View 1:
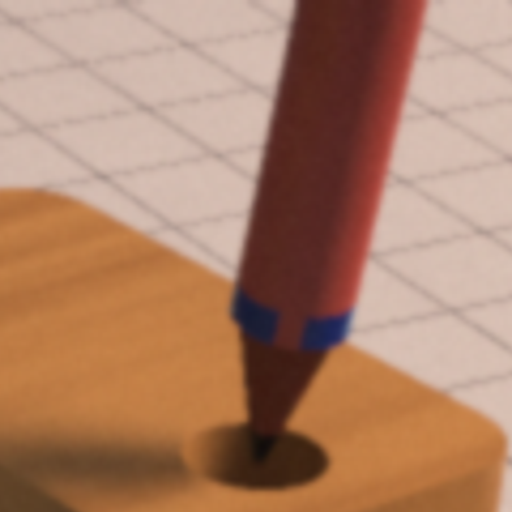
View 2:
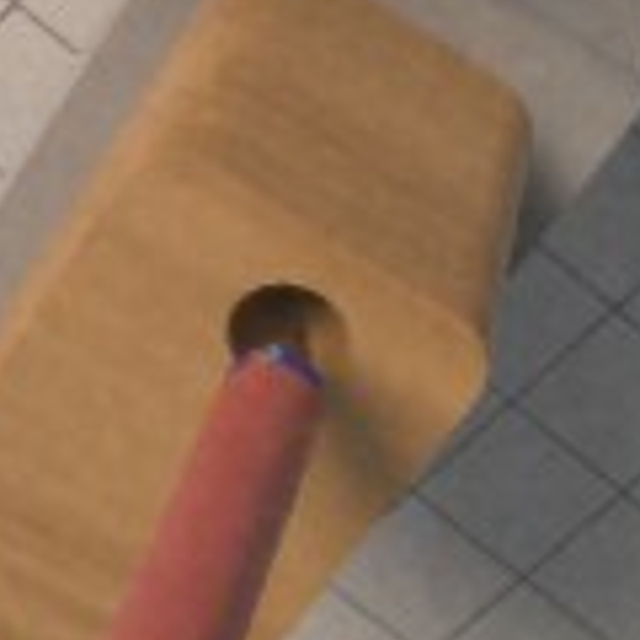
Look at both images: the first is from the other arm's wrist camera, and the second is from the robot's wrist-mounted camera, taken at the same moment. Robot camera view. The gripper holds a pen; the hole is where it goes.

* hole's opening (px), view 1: (256, 456)
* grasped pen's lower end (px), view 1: (257, 460)
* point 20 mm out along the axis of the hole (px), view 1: (281, 197)
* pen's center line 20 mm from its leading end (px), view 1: (314, 208)
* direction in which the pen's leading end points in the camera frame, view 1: [-0.14, 0.78, 0.61]
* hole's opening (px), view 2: (288, 337)
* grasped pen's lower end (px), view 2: (299, 335)
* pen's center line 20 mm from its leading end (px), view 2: (254, 448)
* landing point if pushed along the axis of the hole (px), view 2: (300, 334)
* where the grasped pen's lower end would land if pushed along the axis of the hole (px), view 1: (257, 463)

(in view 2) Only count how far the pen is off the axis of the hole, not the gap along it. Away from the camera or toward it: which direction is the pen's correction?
Away from the camera.

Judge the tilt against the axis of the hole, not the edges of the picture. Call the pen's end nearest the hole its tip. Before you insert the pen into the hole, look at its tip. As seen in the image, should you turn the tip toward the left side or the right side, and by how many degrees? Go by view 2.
The left side, 2 degrees

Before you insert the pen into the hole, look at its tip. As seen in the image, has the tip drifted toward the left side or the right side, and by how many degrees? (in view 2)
The right side, 2 degrees

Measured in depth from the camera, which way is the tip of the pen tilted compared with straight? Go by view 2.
Away from the camera

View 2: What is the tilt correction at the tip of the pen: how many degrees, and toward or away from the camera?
6° toward the camera

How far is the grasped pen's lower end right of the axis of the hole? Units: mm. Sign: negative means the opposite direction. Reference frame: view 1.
0.2

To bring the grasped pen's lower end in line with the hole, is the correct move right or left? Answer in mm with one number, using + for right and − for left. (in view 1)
-0.2

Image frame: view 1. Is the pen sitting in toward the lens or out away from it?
in

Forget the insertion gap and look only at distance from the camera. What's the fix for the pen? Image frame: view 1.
Move it away from the camera.
